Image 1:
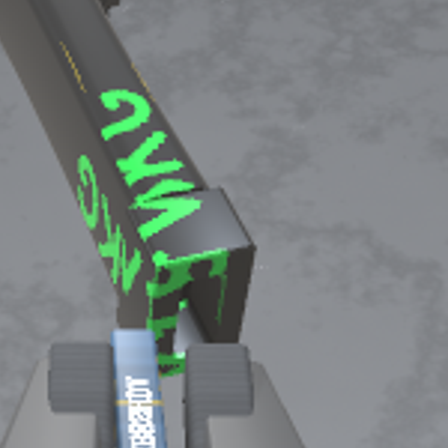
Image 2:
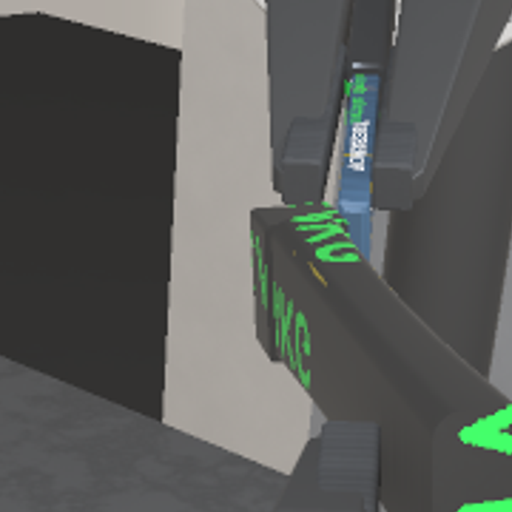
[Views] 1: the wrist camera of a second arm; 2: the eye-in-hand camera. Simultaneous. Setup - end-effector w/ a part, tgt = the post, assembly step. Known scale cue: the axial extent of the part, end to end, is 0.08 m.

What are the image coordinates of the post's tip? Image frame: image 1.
(130, 373)

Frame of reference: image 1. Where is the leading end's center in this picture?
(198, 317)

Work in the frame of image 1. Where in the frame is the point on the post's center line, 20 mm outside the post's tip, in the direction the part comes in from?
(123, 280)

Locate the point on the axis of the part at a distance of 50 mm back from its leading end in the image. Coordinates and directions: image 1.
(58, 43)

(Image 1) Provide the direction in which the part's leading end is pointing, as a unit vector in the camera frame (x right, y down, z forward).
[0.33, 0.76, -0.57]

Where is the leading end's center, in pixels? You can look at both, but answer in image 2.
(292, 272)

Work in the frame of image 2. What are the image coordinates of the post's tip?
(352, 242)

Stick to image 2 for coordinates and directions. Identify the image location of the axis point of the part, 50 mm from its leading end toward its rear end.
(391, 396)

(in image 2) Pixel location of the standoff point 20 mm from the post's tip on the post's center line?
(345, 321)

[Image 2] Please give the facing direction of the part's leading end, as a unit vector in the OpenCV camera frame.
[-0.27, -0.43, 0.86]

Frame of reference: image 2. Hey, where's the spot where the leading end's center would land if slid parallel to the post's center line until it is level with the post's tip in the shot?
(298, 234)

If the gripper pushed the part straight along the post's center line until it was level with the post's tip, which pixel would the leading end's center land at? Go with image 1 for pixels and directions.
(206, 365)

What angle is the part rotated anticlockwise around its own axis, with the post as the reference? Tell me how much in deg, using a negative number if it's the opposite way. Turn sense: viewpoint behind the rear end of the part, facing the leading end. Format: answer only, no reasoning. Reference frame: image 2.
-0.9

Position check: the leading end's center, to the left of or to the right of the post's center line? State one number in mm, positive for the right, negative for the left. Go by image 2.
-8.1

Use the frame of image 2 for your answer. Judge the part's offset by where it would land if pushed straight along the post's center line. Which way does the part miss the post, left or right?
left

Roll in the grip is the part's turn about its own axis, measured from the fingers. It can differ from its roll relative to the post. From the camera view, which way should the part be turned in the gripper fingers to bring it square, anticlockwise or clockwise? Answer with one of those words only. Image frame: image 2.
clockwise

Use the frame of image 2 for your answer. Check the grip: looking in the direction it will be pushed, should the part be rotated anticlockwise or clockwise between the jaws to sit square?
It should be rotated clockwise between the jaws.

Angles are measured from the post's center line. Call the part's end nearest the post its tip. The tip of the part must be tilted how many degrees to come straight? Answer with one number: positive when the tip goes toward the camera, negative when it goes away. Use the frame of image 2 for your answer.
+19.3°

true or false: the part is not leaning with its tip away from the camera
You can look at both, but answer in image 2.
false
